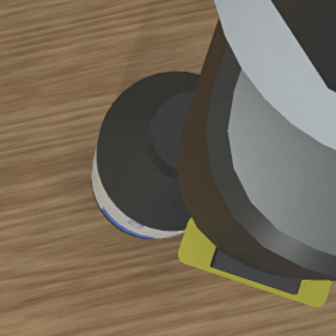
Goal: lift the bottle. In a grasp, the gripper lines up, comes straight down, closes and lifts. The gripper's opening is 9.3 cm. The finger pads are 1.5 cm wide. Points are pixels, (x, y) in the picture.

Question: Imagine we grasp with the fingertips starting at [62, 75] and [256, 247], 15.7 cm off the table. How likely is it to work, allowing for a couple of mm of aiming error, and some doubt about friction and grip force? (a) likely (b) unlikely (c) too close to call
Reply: c
